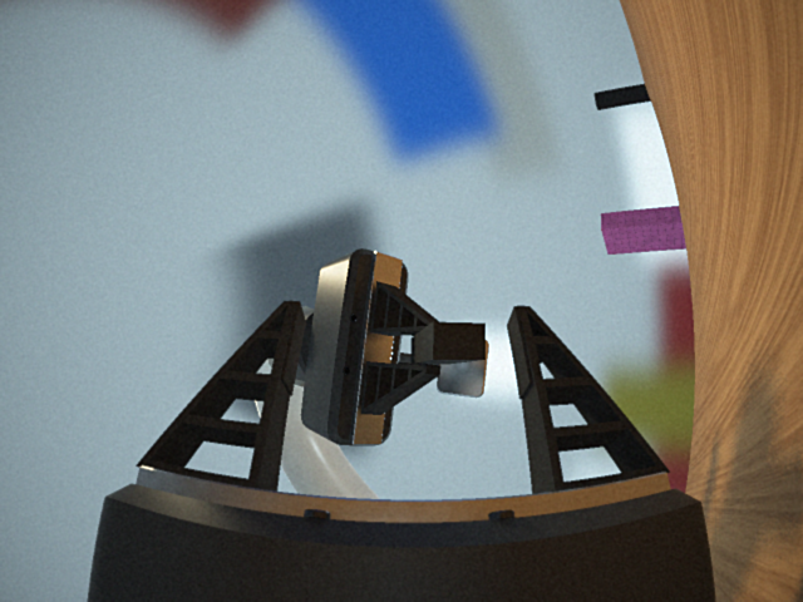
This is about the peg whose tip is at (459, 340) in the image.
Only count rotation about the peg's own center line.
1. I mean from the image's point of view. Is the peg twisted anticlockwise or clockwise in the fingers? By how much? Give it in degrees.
5.5° anticlockwise
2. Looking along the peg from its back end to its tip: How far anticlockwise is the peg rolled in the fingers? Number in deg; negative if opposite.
-5.5
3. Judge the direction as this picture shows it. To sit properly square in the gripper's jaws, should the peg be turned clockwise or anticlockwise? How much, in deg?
5.5° clockwise
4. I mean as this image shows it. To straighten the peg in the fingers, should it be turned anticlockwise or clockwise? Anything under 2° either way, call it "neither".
Clockwise
